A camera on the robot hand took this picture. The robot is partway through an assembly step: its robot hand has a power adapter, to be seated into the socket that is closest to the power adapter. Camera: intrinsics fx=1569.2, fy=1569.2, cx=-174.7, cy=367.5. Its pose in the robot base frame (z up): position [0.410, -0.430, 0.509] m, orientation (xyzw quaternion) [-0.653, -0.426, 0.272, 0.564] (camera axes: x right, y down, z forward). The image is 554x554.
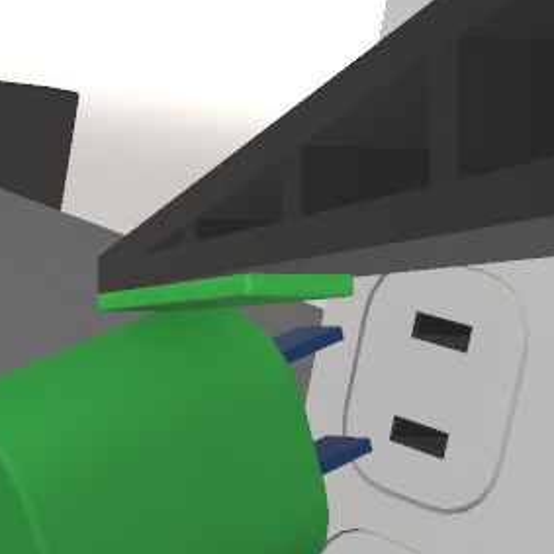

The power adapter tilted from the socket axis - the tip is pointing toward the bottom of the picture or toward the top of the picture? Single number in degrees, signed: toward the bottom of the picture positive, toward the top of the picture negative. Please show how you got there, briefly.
Tip at (338, 387)
30 mm back along its center line: (123, 485)
If it were straight, that would be at (126, 388)
The difference has a component of 97.8 px toward the bottom of the picture
At about 9.99 px/mm, that's 97.8 / 9.99 = 9.8 mm
Its back end leans asin(9.8 / 30) = 19° that way, so its tip points toward the top of the picture
Answer: -19
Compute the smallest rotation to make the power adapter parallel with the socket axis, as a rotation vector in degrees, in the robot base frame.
[-20, 0, 0]
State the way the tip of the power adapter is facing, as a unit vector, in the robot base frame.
[0.00, 0.94, 0.34]
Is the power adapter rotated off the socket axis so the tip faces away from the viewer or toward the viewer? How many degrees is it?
toward, 5°
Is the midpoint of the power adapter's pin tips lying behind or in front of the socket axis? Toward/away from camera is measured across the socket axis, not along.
in front
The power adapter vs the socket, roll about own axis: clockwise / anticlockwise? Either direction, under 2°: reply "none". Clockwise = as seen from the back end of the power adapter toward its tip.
anticlockwise
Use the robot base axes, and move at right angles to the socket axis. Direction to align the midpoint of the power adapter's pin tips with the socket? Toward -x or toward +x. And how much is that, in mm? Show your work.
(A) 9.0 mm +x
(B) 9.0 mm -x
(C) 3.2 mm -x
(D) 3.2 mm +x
Move toward the bottom of the picture ≈ -0.2 mm, along [0.27, 0.00, -0.96]
Move away from the viewer ≈ 3.3 mm, along [-0.96, 0.00, -0.27]
x: -0.2 × 0.27 + 3.3 × -0.96 = -3.2 mm
Answer: C
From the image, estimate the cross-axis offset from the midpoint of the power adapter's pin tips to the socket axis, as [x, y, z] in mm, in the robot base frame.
[-3.3, 0.0, -0.7]
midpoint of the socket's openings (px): (429, 384)
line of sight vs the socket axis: 39°
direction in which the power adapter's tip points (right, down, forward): [0.86, -0.33, 0.40]
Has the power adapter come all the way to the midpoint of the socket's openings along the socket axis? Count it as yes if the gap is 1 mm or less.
no
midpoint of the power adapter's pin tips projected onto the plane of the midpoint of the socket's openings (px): (454, 386)
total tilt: 20°
